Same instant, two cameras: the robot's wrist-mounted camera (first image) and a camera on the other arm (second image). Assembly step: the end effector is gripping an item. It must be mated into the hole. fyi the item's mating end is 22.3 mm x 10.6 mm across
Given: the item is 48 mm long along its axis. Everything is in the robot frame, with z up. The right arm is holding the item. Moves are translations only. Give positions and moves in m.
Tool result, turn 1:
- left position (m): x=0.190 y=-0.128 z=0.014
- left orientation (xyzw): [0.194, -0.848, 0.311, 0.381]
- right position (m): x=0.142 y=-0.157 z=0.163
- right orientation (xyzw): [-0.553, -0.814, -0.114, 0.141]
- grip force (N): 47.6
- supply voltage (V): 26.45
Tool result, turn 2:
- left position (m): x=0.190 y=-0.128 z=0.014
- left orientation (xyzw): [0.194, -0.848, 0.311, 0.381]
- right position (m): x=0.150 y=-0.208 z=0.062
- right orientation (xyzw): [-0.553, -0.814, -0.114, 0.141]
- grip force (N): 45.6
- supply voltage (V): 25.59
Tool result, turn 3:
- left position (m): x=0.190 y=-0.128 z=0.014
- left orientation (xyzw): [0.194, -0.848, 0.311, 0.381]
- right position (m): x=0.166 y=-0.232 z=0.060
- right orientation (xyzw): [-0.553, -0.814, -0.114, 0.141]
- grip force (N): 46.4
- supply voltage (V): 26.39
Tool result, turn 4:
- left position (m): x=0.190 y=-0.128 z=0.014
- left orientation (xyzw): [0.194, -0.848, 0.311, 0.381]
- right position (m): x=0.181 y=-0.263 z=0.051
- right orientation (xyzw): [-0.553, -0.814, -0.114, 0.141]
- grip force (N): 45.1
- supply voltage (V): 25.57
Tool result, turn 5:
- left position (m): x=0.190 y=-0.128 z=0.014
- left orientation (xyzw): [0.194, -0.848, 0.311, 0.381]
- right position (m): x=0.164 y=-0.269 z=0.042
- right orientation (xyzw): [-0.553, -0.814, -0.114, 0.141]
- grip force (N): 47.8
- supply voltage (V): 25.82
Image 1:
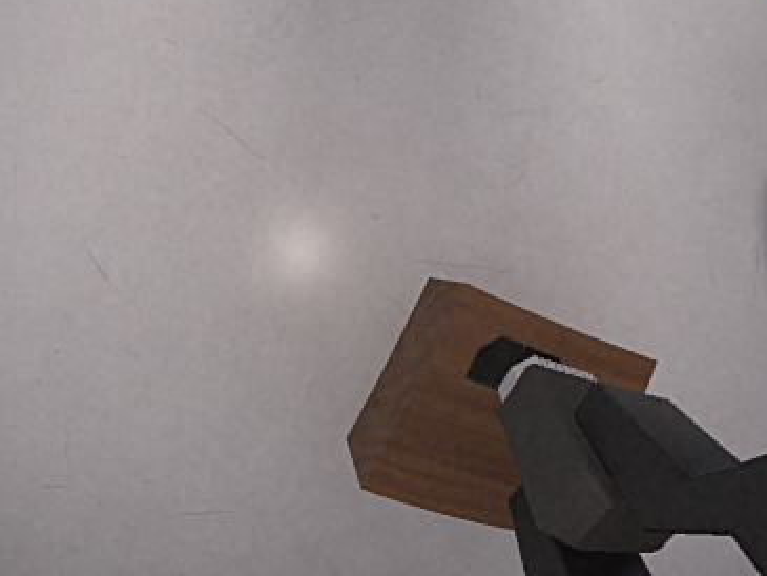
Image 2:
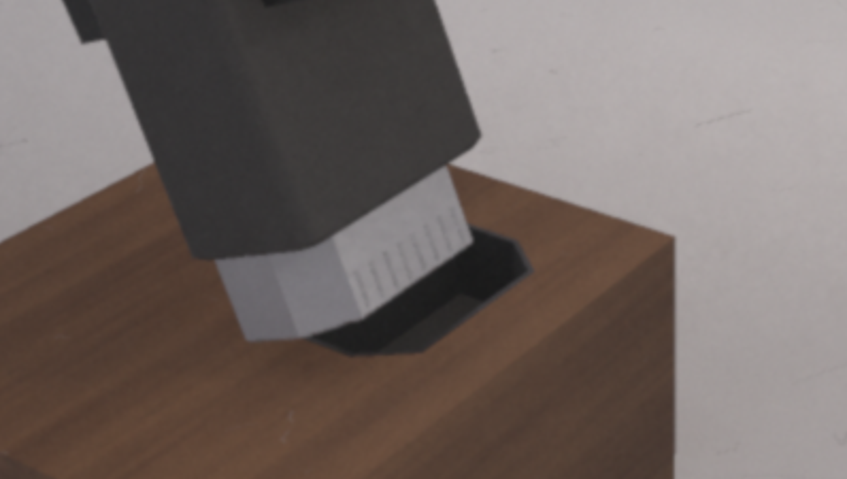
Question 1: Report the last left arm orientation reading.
[0.194, -0.848, 0.311, 0.381]
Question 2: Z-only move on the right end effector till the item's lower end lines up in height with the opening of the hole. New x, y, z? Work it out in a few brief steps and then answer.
Now at x=0.164 y=-0.269 z=0.042
Move by x=0.000 y=0.000 z=-0.004
x: 0.164 + 0.000 = 0.164
y: -0.269 + 0.000 = -0.269
z: 0.042 - 0.004 = 0.038
Answer: x=0.164 y=-0.269 z=0.038
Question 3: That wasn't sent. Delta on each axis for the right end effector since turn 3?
x=-0.002 y=-0.037 z=-0.018
